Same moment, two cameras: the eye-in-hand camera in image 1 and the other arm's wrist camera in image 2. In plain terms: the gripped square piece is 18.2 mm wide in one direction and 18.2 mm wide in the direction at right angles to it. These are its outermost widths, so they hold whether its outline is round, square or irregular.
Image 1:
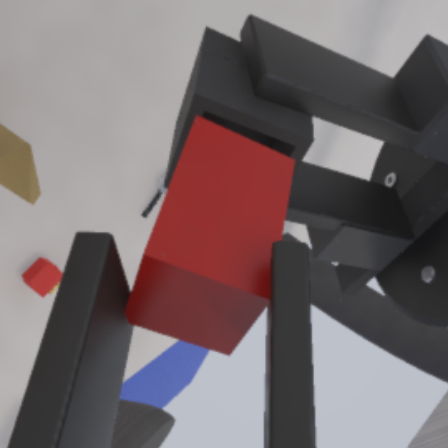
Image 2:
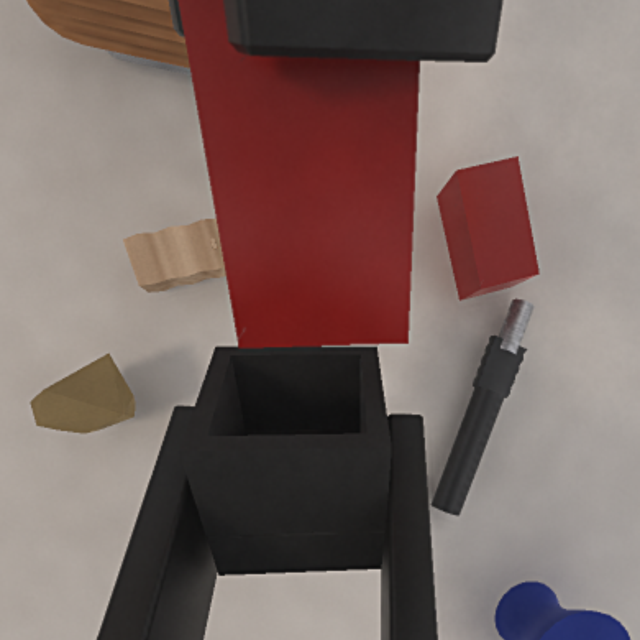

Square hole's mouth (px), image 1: (234, 165)
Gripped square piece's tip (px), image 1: (230, 176)
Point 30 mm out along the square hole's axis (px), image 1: (225, 282)
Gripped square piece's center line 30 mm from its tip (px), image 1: (193, 305)
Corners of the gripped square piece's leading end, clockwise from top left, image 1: (196, 115), (295, 160), (257, 225), (171, 190)
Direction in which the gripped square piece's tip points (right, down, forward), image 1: [0.12, -0.81, 0.57]
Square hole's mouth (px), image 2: (293, 390)
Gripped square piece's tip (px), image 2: (324, 317)
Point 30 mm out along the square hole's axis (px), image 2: (264, 103)
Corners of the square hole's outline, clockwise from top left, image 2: (230, 355), (360, 354), (367, 433), (207, 436)
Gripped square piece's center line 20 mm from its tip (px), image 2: (312, 113)
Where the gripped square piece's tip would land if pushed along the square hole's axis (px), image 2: (327, 381)
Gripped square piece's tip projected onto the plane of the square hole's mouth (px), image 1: (232, 144)
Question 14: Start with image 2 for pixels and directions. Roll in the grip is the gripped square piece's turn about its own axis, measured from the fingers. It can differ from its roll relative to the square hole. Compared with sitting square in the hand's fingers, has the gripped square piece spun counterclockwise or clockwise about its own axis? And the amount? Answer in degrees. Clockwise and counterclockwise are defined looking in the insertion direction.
Clockwise, 20 deg
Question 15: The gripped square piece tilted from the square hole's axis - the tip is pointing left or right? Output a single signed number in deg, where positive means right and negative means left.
1
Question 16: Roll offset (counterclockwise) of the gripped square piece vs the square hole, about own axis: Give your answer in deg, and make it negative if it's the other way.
1
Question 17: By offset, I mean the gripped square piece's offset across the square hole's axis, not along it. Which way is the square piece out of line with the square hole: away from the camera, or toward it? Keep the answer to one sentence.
It is out of line away from the camera.
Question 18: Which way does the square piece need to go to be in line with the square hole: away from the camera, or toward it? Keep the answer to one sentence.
It needs to go toward the camera.
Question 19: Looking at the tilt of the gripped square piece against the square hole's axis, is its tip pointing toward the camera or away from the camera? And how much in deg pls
Toward, 7 deg
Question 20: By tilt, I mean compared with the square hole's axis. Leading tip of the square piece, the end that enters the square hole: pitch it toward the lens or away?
Away
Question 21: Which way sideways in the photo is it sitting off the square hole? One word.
right
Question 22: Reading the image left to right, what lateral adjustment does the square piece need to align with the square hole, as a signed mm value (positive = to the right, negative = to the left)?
-5 mm
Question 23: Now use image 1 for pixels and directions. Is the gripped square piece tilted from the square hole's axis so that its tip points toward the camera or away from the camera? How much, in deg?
Away, 1 deg
